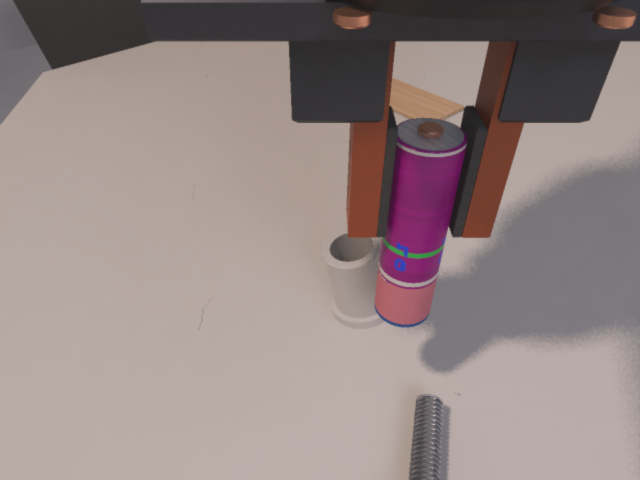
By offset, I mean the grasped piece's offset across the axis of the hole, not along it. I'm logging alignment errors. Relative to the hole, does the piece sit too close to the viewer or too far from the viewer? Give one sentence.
It sits too close to the viewer.
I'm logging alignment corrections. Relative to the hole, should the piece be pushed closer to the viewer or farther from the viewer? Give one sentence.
It should be pushed farther from the viewer.
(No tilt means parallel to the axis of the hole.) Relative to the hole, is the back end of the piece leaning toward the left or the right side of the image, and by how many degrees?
Toward the right side, 12 degrees
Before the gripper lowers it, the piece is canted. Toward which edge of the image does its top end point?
Right
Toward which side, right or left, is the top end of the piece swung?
right
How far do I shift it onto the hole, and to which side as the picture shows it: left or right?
11 mm to the left
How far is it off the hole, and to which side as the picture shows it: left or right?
11 mm to the right
